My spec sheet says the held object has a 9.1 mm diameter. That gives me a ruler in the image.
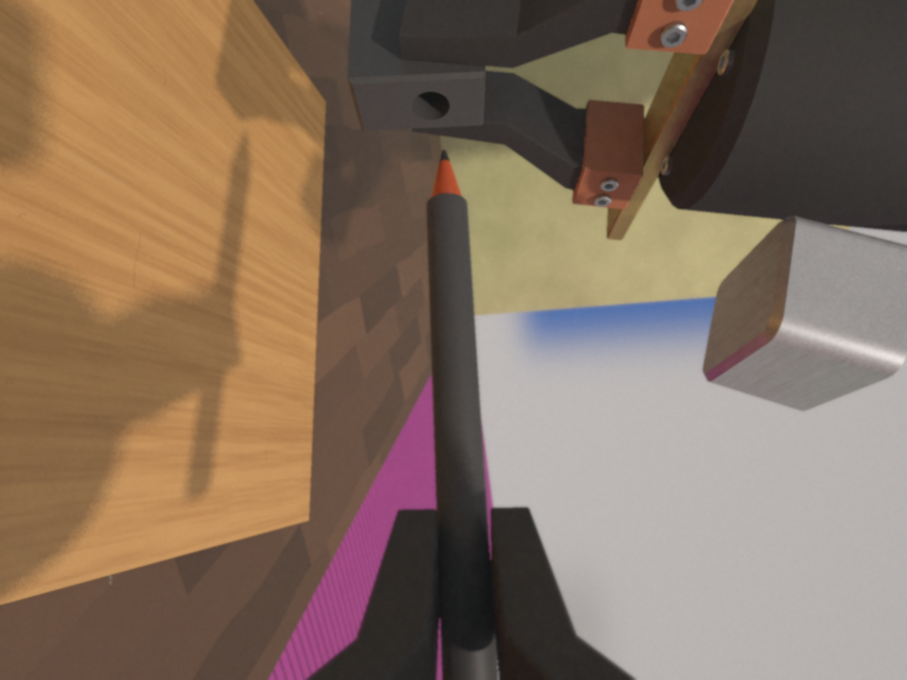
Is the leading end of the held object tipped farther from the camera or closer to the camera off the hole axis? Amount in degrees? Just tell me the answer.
closer, 1 deg

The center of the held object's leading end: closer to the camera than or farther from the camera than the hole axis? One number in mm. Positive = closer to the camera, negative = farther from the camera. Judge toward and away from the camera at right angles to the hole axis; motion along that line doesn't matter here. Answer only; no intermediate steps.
6.6

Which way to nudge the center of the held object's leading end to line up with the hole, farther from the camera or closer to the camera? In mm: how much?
farther, 6.6 mm
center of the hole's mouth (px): (430, 106)
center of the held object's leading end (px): (444, 150)
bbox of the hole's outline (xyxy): [412, 91, 449, 120]
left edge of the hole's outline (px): (412, 106)
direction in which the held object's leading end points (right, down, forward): [-0.04, -0.94, 0.33]
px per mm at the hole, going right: 3.9
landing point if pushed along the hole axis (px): (441, 85)
